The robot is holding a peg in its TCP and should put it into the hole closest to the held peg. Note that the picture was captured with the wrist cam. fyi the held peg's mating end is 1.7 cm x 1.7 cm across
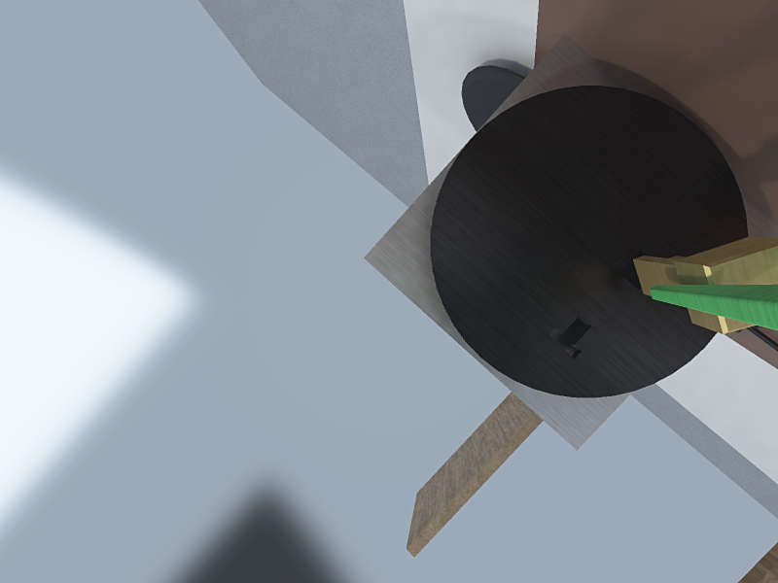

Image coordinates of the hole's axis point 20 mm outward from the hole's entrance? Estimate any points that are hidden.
(668, 262)
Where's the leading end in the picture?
(656, 270)
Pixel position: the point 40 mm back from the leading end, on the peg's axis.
(722, 281)
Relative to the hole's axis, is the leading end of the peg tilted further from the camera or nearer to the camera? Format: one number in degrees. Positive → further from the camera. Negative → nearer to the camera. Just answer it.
7
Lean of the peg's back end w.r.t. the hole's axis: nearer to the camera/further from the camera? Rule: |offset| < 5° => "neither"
nearer
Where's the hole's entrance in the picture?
(637, 265)
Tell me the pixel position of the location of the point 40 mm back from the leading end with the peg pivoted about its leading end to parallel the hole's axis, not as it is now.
(738, 265)
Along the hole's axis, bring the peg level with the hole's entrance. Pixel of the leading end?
(638, 271)
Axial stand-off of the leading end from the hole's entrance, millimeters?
12.7 mm
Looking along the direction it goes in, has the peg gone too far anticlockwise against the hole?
No
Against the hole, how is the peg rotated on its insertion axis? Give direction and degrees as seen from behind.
Clockwise 27°
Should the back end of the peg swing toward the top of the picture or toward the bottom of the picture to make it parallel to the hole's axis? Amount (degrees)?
up, 8°
